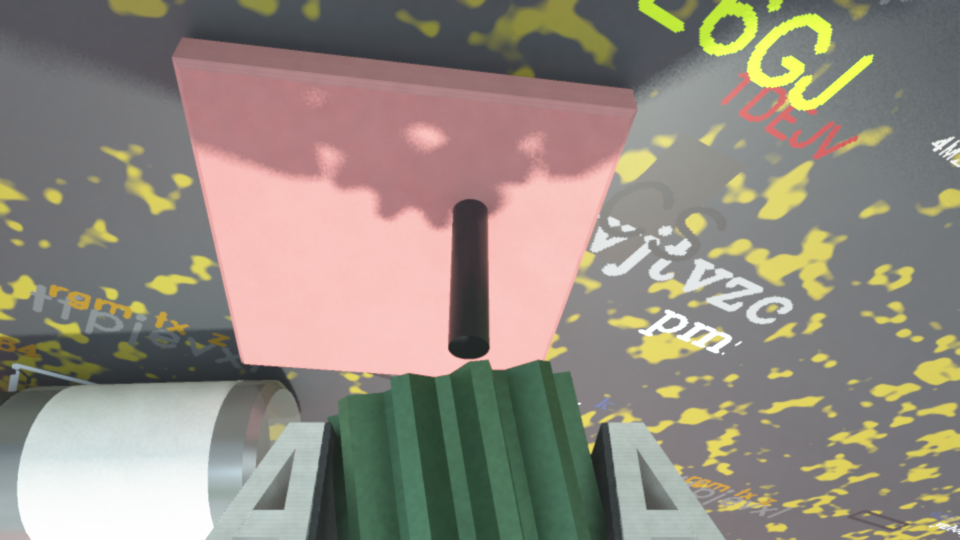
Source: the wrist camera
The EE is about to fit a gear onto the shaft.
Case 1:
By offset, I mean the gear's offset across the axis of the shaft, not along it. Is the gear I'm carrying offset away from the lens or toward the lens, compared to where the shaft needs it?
It's offset away from the lens.
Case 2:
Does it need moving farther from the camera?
No.
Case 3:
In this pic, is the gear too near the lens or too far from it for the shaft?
Too far
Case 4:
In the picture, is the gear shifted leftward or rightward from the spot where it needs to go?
It's shifted leftward.
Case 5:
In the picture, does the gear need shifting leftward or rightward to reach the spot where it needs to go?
It needs shifting rightward.
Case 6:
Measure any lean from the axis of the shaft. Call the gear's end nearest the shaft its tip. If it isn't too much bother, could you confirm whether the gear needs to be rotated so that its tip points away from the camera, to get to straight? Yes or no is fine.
Yes
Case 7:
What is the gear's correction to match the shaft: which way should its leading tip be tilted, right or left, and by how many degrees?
Right, 11 degrees
